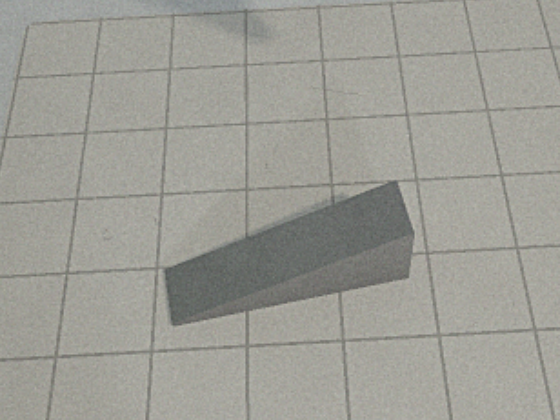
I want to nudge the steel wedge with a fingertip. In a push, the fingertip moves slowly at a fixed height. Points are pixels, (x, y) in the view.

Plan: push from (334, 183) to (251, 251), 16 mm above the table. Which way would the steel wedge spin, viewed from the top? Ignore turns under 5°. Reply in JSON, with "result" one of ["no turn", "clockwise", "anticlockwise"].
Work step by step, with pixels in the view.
In the view, it goes mostly left.
The center of mass is at (318, 254).
The push's line passes above the center of mass.
Pushing left, above the center of mass, turns it counterclockwise.
Answer: {"result": "anticlockwise"}
